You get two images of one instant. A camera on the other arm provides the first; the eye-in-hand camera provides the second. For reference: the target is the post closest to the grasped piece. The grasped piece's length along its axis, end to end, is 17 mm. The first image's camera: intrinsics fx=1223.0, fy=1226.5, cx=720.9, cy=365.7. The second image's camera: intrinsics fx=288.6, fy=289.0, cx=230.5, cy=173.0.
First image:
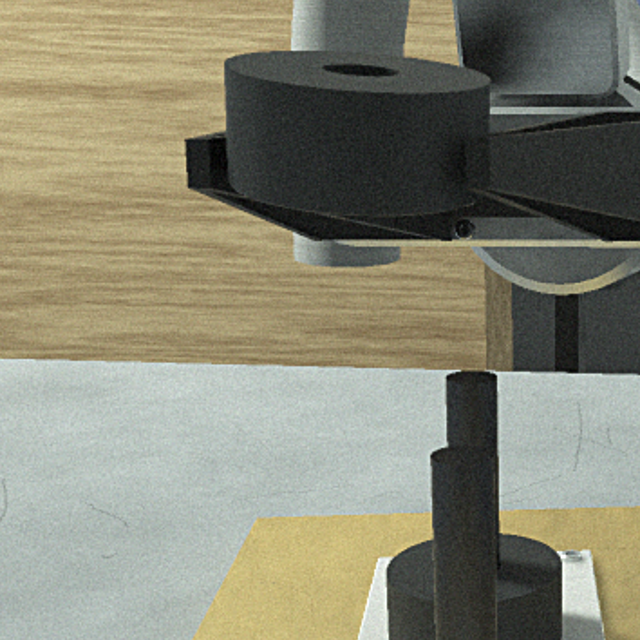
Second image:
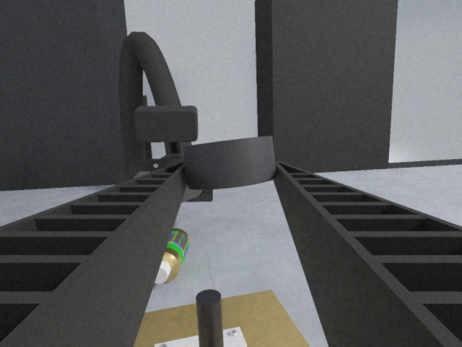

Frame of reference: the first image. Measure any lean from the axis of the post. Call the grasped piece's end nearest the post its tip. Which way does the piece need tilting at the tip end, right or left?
Right

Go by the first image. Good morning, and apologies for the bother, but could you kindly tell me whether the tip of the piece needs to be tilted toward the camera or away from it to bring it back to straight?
Toward

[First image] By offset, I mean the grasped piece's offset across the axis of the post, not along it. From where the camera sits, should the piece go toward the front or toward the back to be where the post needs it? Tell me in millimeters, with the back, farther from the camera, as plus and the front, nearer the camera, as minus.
+6 mm

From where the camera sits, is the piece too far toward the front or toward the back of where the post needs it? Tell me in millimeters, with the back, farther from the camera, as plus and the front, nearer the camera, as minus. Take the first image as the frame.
-6 mm

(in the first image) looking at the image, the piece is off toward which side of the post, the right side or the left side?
the left side

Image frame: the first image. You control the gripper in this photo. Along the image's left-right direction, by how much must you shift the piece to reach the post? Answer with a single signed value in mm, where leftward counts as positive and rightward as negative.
-15 mm
